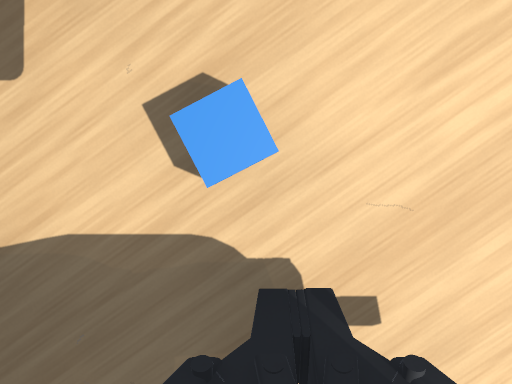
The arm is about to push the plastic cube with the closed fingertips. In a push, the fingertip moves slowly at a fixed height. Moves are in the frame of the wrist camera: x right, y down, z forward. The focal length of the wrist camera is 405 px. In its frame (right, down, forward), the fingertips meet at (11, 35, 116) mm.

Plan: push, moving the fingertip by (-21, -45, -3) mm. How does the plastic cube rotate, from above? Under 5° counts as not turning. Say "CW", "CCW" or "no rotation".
CW

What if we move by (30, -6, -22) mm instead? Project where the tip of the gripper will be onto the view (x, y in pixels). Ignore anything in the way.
(433, 315)

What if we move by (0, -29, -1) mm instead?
(295, 213)

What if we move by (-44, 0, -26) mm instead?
(105, 349)
